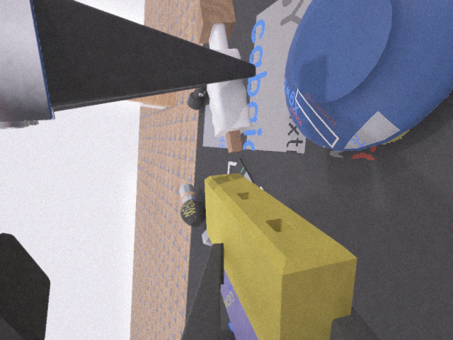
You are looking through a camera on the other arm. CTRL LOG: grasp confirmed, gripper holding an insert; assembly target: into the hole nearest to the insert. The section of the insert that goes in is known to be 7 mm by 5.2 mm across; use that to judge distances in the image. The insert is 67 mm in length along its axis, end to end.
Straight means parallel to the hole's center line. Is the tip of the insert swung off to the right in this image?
Yes.
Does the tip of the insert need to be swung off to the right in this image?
No.
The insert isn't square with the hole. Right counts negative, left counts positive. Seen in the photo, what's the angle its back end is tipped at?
8°
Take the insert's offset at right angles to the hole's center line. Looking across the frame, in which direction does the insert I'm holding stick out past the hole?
To the right.
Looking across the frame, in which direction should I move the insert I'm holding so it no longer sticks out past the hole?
To the left.
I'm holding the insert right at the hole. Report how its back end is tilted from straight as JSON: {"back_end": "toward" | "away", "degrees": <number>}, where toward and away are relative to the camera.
{"back_end": "away", "degrees": 14}
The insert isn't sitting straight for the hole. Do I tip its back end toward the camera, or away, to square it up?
Toward
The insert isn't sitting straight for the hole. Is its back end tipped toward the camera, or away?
Away
